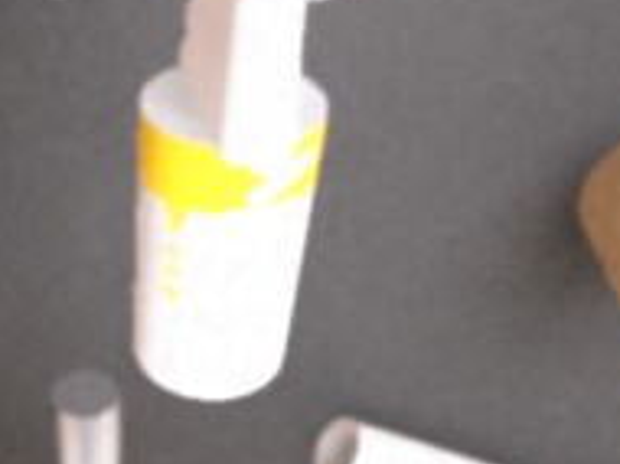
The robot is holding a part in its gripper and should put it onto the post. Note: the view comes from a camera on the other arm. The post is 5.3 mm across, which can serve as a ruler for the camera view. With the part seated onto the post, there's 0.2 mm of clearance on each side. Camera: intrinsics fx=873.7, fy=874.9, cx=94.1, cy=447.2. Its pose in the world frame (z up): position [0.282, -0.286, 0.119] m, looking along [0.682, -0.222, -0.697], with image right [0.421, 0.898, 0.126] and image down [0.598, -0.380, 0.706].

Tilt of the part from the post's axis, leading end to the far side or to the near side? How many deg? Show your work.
Leading end at [207, 348]
20 mm back along its center line: [232, 105]
If it were straight, that would be at [233, 113]
The difference has a component of 9.3 px to the far side
At about 8.66 px/mm, that's 9.3 / 8.66 = 1.1 mm
Its rear end leans asin(1.1 / 20) = 3° that way, so its leading end points to the near side
So: 3° to the near side
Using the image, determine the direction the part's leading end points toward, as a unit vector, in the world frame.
[0.91, -0.40, -0.04]
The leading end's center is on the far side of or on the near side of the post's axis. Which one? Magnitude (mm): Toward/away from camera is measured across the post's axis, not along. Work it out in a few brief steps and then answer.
Leading end at [207, 348], post at [85, 393]
Gap along the axis ≈ 2.6 mm
Pushed straight on, it lands at [204, 372]
Its miss has a component of 25.4 px to the far side
Scale that way ≈ 9.05 px/mm
Offset = 25.4 / 9.05 = 2.8 mm
So: 2.8 mm to the far side
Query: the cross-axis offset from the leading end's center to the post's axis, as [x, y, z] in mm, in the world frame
[-3.8, -9.1, 0.9]
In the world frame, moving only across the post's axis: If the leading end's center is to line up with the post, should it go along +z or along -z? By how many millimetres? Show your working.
Move right ≈ -9.6 mm, along [0.40, 0.90, 0.19]
Move to the far side ≈ -2.8 mm, along [-0.01, 0.21, -0.98]
z: -9.6 × 0.19 + -2.8 × -0.98 = 0.9 mm
So: 0.9 mm +z
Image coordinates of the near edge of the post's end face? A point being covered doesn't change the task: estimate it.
[82, 418]
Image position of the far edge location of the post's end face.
[87, 369]
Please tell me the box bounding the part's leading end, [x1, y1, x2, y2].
[134, 303, 279, 399]
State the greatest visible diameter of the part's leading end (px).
145
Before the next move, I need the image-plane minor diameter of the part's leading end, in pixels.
95
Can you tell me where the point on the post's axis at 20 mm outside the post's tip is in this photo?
[75, 175]
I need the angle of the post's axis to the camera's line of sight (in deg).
43
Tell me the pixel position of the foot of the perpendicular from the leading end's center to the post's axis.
[84, 370]
